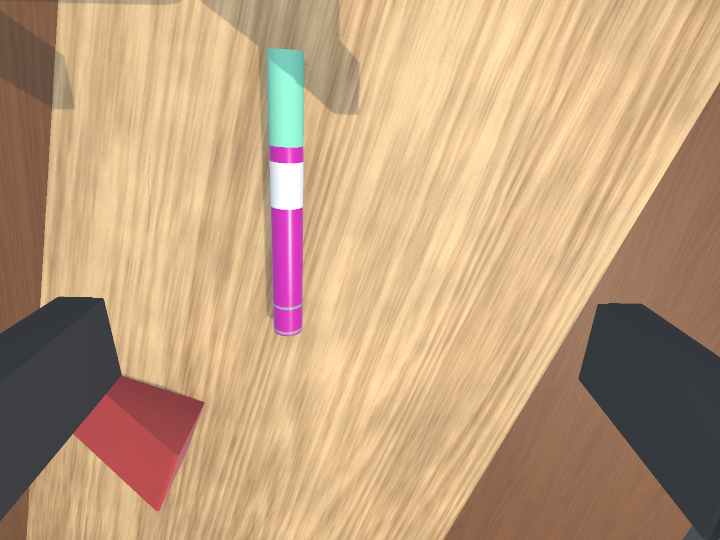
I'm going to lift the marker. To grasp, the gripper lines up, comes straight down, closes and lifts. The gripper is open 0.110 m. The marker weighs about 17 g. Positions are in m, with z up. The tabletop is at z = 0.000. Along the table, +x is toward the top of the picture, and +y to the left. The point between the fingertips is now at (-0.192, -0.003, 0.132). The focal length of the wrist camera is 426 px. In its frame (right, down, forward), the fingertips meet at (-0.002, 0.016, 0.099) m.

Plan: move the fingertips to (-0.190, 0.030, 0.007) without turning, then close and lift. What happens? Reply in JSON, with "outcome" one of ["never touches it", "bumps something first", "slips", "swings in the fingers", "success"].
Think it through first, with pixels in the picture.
Open fingertips: (177, 203) and (397, 206)
Their height above the table: 0.007 m
Way in: clear.
The fingers overlap it by 0.009 m from their tips.
Width at the pads: 0.016 m
Once gripped, the pads press on it head-on.
Weight: about 17 g
Center of mass: (287, 206), 0.000 m horizontally from the middle of where it's gripped
The pads can hold that.
Answer: {"outcome": "success"}

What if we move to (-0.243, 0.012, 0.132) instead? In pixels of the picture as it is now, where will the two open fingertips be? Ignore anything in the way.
(102, 497) and (497, 499)

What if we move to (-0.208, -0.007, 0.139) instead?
(133, 413) and (606, 417)

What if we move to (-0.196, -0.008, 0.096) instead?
(193, 288) and (543, 293)

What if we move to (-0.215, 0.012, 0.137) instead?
(59, 433) and (516, 436)
